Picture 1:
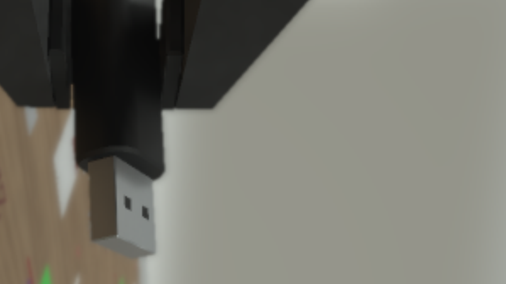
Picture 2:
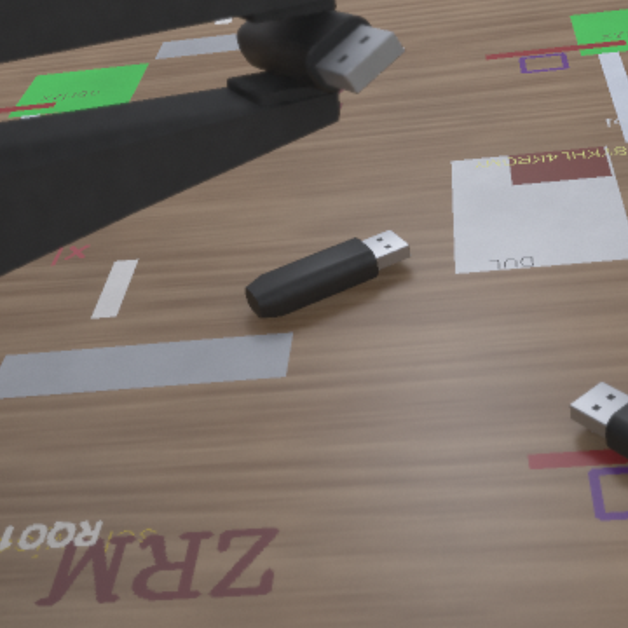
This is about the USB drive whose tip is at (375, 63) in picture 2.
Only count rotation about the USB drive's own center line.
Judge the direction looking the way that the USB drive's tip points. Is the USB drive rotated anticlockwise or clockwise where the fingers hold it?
clockwise
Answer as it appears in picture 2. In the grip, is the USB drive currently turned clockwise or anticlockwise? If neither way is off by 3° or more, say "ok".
anticlockwise
